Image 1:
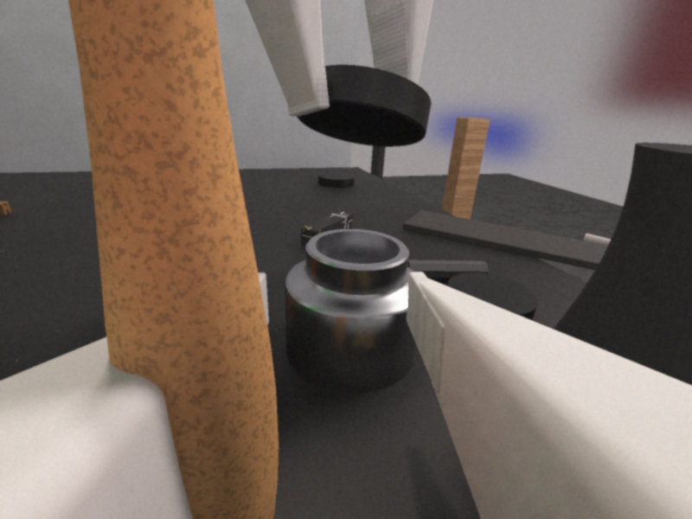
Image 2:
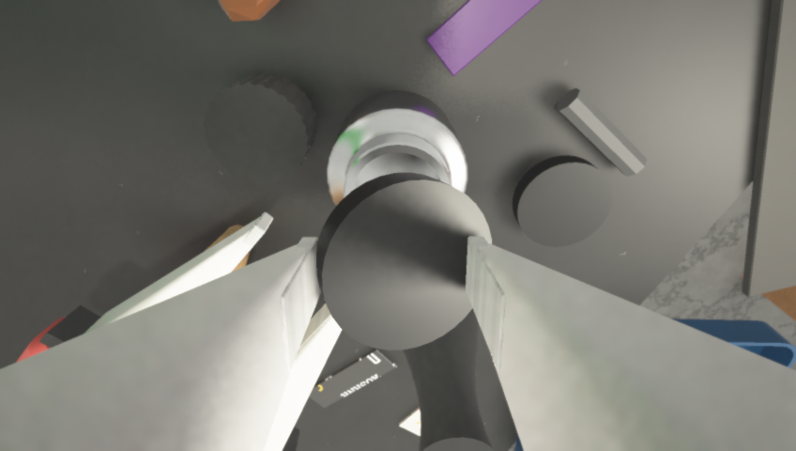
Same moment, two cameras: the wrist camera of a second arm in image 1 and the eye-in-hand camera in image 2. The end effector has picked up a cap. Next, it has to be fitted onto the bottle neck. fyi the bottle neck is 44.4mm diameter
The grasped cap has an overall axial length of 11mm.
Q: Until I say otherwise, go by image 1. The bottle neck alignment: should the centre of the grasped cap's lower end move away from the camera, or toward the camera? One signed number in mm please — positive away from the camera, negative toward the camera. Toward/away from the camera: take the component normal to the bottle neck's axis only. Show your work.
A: Image 1: leading end at (360, 127), bottle neck at (357, 245)
Image 2: leading end at (399, 255), bottle neck at (398, 195)
Let g be the gap along the axis, d the offset away from image 1's camera, and s the offset to the right in image 1
s ≈ -2.3 mm
In image 1 it looks 45.2 mm out along the axis: 0.93 g + 0.38 d = 45.2
In image 2 it looks 17.6 mm out along the axis: 0.42 g - 0.61 d + 0.67 s = 17.6
Solving: g = 47.9 mm, d = 1.6 mm
Final answer: -1.6
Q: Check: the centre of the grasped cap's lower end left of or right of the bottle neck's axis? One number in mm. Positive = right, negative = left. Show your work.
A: Leading end at (360, 127), bottle neck at (357, 245)
Gap along the axis ≈ 48.0 mm
Pushed straight on, it lands at (352, 243)
Its miss has a component of 5.2 px left
Scale that way ≈ 2.31 px/mm
Offset = 5.2 / 2.31 = 2.3 mm
Final answer: -2.3
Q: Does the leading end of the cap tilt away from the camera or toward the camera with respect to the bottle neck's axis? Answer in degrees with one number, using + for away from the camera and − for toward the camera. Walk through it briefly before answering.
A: If it were straight, the cap would be seen about 85° from end-on
It's seen about 107° from end-on
Its rear end leans 107 - 85 = 22° away from the camera, so its leading end points toward the camera
Final answer: -22
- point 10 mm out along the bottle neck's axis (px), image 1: (359, 223)
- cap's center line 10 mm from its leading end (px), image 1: (364, 100)
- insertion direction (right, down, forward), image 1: [-0.05, 0.91, 0.41]
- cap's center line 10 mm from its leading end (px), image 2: (411, 268)
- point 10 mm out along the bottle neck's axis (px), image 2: (398, 206)
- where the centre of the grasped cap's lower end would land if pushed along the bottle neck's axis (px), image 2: (397, 188)
